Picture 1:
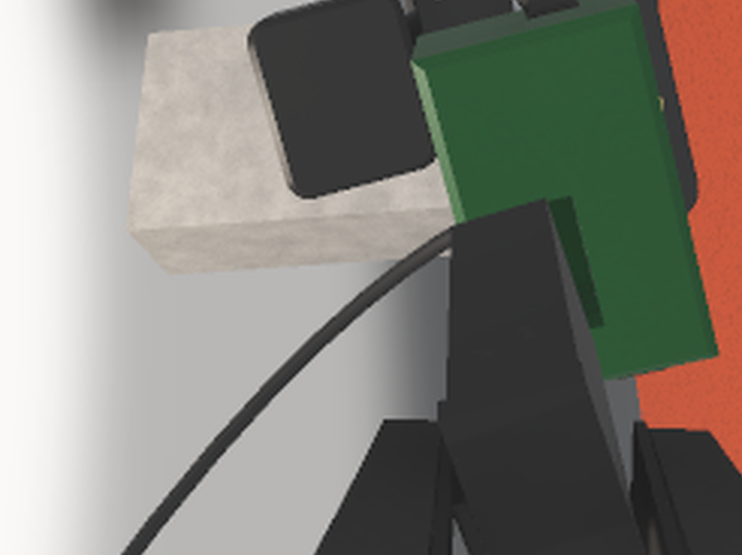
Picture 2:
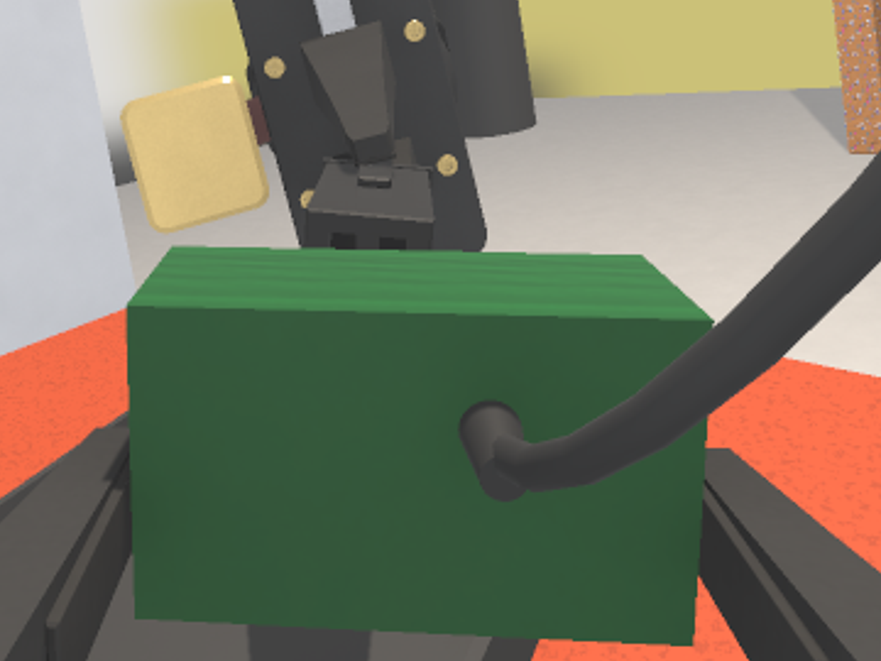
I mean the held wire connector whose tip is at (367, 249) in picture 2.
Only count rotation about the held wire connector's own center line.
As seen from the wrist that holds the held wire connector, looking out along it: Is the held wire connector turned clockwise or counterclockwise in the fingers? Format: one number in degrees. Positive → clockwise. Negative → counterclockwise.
-18
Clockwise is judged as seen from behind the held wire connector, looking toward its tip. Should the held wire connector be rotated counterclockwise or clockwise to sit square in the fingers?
clockwise
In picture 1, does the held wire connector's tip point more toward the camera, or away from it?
away
